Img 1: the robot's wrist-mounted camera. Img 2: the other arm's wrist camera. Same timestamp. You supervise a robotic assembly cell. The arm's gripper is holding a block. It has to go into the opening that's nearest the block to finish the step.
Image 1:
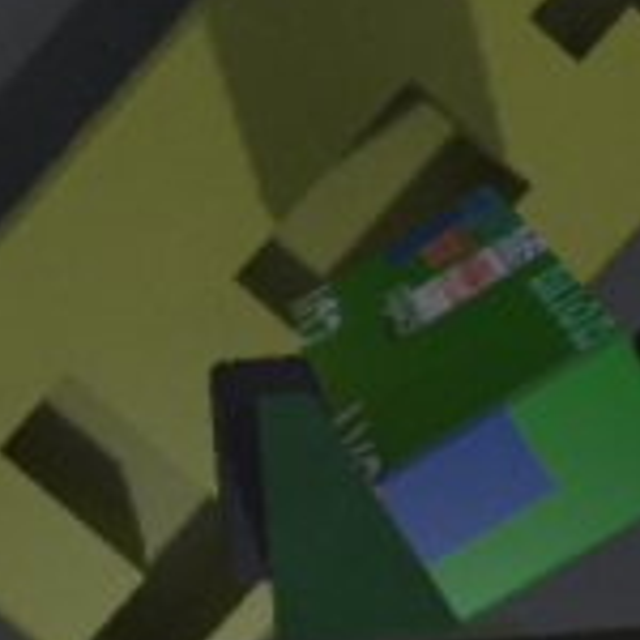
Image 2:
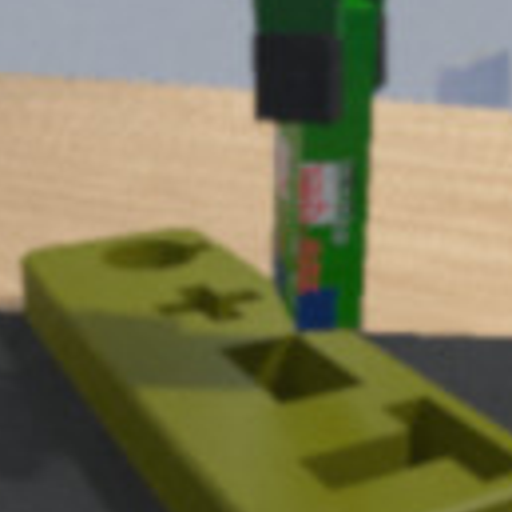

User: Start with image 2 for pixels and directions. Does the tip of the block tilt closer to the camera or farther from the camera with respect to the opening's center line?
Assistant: farther
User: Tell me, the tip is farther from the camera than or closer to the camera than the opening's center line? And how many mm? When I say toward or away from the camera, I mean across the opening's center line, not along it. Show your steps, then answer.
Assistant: Tip at (314, 305), opening at (288, 366)
Gap along the axis ≈ 16.5 mm
Pushed straight in, it lands at (315, 365)
Its miss has a component of 0.8 px farther from the camera
Scale that way ≈ 1.57 px/mm
Offset = 0.8 / 1.57 = 0.5 mm
Answer: farther, 0.5 mm
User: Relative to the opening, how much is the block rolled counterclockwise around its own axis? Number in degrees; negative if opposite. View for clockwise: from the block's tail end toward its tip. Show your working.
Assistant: Across its tip, its midline runs from (285, 307) to (343, 303)
Matched to the opening, that would run from (288, 310) to (340, 300)
So it's rolled about 16° clockwise
Answer: -16
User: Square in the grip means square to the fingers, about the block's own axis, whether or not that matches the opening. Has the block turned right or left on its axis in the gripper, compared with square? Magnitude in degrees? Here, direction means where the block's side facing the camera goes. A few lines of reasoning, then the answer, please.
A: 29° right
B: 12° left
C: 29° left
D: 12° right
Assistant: Across its tip, its midline runs from (285, 307) to (343, 303)
Square in the fingers, that would run from (286, 301) to (343, 309)
So it's rolled about 29° right
Answer: A
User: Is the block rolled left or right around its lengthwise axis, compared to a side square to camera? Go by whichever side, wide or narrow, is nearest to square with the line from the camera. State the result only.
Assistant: right
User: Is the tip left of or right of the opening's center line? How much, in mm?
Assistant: right, 6.8 mm
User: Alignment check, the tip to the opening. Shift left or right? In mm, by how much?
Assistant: left, 6.8 mm
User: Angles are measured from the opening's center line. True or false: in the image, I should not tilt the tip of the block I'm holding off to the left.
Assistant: True
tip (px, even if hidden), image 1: (422, 293)
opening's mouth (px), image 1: (382, 232)
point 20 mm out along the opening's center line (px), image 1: (405, 252)
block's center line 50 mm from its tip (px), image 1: (476, 402)
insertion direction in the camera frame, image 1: [-0.02, -0.09, 1.00]
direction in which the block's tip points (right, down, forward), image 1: [0.03, -0.15, 0.99]
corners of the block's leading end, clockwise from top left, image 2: (275, 283), (330, 280), (358, 329), (297, 333)
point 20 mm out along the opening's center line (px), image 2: (287, 293)
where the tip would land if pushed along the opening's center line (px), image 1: (402, 274)
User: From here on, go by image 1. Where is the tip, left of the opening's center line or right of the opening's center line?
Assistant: right
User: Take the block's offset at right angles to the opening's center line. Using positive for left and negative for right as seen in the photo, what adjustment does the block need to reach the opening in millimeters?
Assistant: +3.0 mm
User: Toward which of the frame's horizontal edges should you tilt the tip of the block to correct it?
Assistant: Toward the bottom edge
